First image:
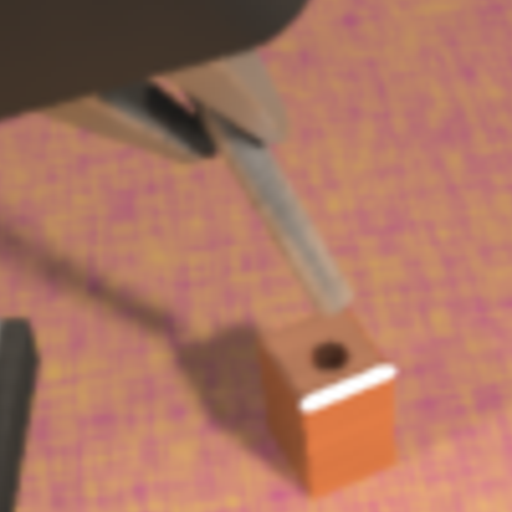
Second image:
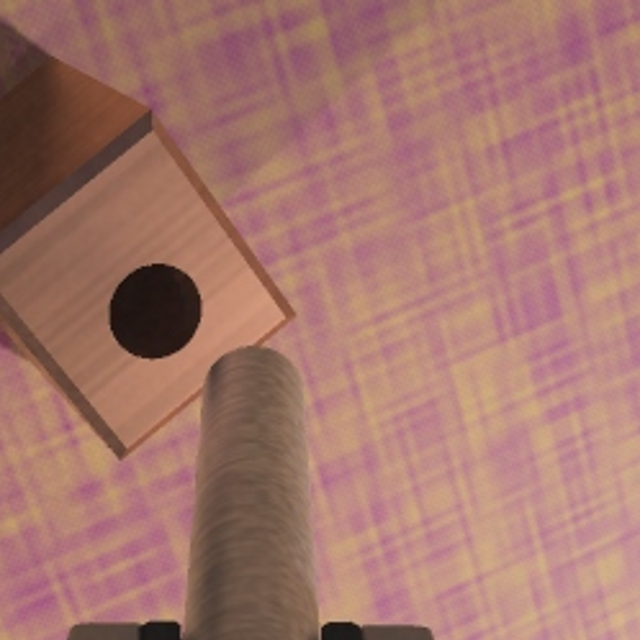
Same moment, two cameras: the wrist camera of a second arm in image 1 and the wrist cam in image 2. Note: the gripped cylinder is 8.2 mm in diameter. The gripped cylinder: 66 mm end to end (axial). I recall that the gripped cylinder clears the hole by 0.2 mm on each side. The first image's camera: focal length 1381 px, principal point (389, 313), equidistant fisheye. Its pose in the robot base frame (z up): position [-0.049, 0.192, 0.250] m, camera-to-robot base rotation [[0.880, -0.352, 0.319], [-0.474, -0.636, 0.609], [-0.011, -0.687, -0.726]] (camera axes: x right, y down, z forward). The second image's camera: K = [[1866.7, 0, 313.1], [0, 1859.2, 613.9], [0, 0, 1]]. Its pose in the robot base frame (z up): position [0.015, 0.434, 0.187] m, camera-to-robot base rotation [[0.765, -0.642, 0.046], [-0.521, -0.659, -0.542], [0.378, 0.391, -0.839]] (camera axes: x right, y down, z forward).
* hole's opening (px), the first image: (329, 356)
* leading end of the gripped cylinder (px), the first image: (334, 301)
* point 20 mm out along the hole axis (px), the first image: (325, 290)
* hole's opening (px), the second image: (155, 311)
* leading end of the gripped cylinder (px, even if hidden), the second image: (253, 391)
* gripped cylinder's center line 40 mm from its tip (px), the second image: (251, 611)
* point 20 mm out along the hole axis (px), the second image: (233, 375)
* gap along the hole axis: 19 mm
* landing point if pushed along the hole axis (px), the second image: (178, 330)
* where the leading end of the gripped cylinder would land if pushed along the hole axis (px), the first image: (338, 364)
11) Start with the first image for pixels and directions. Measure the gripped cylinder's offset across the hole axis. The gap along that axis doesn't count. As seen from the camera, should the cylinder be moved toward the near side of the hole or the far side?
far
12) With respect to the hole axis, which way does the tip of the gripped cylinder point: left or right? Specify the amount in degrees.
right, 20.7°
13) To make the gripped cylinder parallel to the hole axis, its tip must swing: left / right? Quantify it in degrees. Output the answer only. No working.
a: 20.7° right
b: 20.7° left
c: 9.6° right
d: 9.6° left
b
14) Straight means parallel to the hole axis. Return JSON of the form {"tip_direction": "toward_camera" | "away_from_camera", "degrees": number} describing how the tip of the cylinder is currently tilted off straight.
{"tip_direction": "toward_camera", "degrees": 2.3}
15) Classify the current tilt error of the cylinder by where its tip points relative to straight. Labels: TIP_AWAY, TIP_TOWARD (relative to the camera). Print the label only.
TIP_TOWARD
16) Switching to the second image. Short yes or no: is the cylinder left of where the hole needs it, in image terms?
No
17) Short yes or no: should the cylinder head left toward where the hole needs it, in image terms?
Yes
